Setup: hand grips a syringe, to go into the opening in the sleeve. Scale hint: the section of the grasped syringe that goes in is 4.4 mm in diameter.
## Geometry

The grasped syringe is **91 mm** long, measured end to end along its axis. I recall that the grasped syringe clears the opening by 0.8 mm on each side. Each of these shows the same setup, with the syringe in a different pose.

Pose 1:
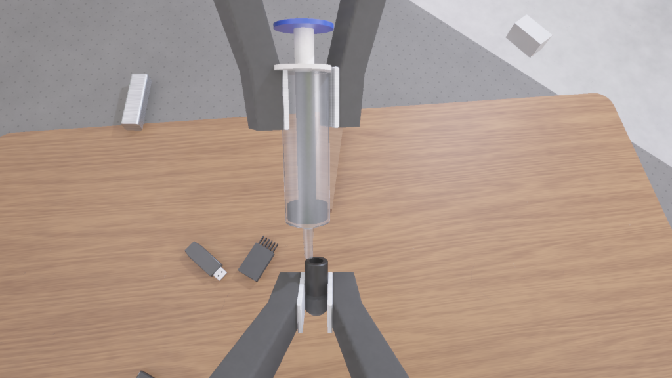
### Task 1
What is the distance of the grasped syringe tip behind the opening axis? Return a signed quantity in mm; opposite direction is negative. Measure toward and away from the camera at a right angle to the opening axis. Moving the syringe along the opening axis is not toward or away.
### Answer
-1.8

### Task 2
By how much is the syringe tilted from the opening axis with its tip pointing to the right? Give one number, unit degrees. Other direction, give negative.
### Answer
0.5

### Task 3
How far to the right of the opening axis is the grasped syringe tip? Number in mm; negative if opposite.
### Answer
-3.2

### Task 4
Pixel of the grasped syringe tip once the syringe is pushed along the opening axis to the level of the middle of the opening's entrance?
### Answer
(308, 262)

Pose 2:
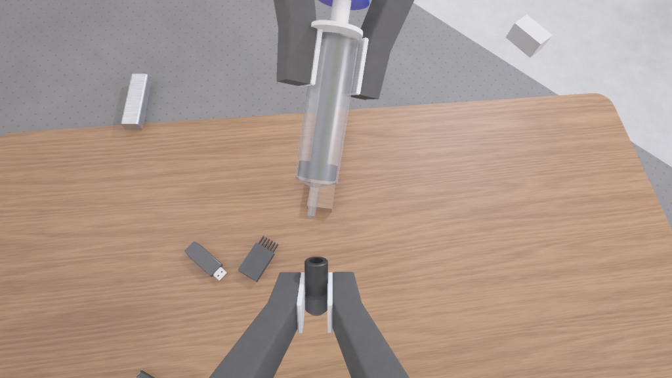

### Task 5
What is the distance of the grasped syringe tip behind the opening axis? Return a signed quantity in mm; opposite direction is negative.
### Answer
6.1

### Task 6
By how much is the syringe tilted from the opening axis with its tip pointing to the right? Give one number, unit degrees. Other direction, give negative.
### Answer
-8.6

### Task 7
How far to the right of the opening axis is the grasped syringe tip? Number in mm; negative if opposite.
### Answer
-2.1

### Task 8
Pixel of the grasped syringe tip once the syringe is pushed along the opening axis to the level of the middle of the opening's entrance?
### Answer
(311, 255)

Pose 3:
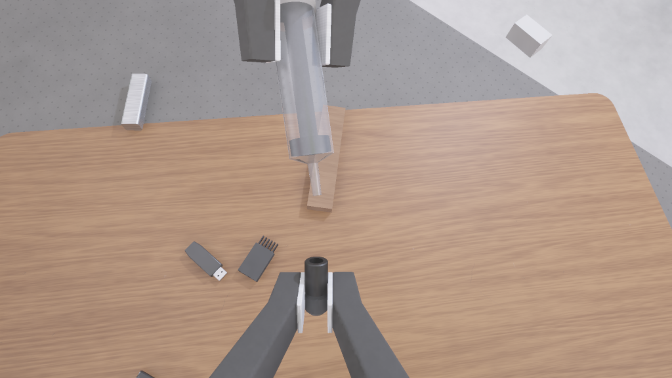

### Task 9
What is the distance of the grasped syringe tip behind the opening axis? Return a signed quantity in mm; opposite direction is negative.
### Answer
-1.4

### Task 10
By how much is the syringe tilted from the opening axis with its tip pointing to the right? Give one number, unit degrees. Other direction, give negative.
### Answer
7.5

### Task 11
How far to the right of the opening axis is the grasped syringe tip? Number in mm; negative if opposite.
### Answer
0.6

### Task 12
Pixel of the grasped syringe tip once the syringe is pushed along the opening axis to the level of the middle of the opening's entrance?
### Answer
(317, 261)

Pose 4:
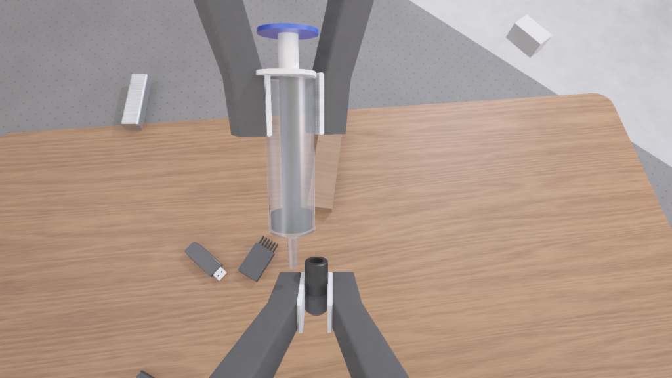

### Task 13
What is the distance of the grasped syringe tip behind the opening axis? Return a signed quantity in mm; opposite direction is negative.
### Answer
-6.2

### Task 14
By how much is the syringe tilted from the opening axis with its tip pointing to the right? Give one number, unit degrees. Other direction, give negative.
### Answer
0.0

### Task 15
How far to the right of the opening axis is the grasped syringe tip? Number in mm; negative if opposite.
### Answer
-9.6

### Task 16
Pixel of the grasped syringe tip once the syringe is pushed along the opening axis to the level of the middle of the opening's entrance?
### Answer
(293, 267)

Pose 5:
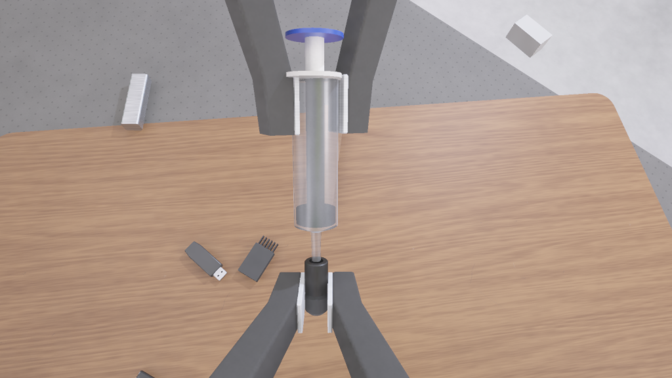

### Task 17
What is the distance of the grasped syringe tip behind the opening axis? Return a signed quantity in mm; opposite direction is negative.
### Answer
0.0

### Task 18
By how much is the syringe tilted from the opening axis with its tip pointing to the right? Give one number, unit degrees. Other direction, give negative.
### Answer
0.0

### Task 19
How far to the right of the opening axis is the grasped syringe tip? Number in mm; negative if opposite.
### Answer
0.0

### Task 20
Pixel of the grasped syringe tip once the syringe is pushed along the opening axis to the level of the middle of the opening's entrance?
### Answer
(316, 260)

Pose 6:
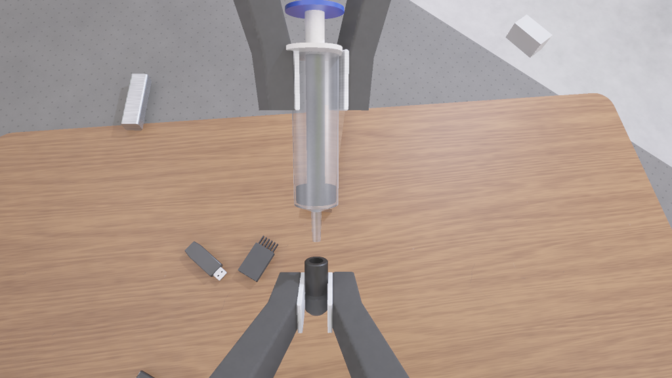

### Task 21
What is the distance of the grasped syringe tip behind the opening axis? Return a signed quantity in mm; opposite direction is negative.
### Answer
-0.3

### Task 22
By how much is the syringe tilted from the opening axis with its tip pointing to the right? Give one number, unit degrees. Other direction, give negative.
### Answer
0.0

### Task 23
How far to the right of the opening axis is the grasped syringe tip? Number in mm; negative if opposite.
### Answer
0.2

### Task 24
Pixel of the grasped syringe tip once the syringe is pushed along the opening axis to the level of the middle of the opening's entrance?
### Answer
(316, 260)
